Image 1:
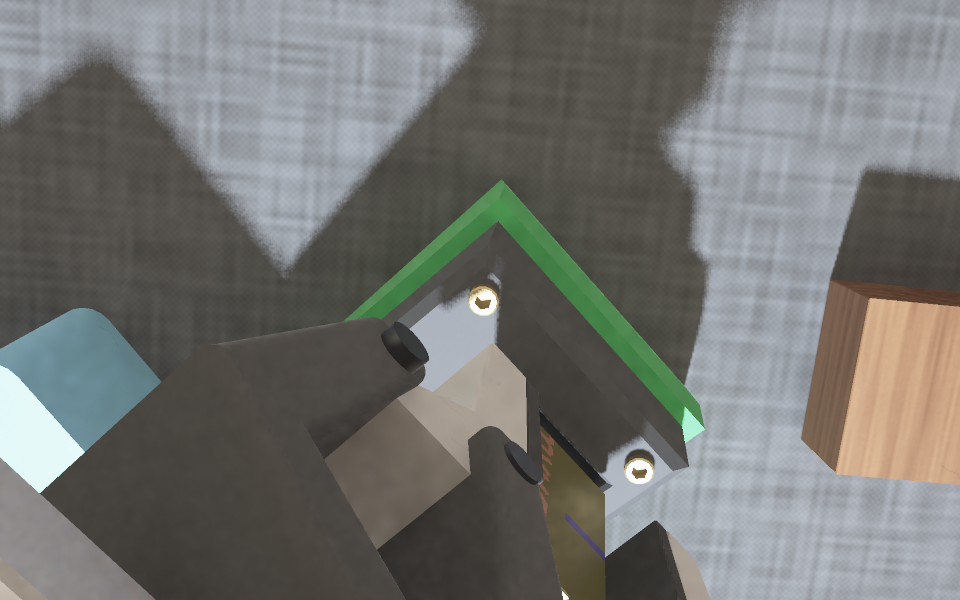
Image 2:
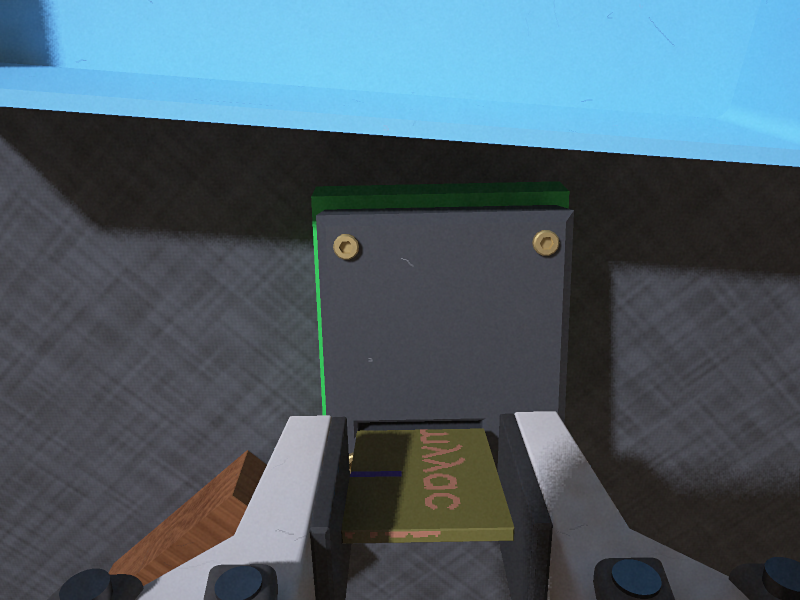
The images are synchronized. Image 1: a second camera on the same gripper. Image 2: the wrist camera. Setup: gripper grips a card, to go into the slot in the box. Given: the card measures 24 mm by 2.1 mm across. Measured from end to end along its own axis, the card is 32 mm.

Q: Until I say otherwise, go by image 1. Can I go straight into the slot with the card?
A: Yes. It's lined up and straight, so push it straight in.
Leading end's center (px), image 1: [548, 442]
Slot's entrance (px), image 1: [549, 434]
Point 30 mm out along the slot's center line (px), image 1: [536, 548]
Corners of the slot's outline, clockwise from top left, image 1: [491, 383], [503, 374], [606, 484], [594, 493]
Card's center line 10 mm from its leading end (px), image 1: [544, 476]
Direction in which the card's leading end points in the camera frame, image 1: [0.12, -0.34, 0.93]
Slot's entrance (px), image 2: [420, 428]
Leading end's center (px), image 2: [420, 434]
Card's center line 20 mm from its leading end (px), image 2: [424, 490]
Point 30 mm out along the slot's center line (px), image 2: [426, 517]
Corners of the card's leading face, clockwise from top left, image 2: [357, 430], [483, 428], [483, 438], [357, 440]
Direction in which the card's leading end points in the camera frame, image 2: [0.00, -0.23, 0.97]
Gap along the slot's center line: 3 mm
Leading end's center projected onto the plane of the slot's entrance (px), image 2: [420, 428]
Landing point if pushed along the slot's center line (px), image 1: [549, 434]
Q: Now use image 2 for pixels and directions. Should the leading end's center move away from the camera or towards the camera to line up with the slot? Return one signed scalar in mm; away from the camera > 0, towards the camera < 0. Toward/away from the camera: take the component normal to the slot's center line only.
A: 0
